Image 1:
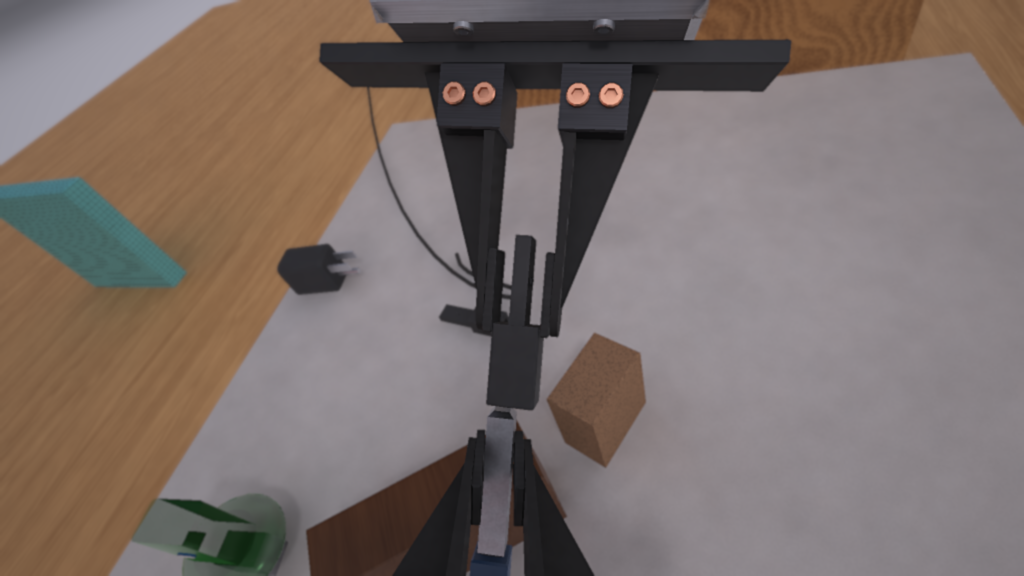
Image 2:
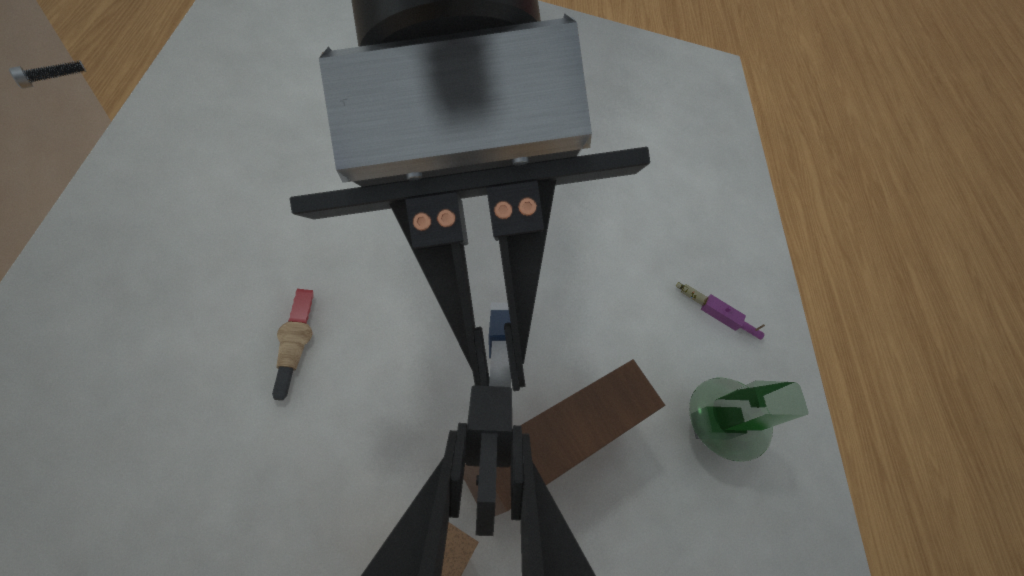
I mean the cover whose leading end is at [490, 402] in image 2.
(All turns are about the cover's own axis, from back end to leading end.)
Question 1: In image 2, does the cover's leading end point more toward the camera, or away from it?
away
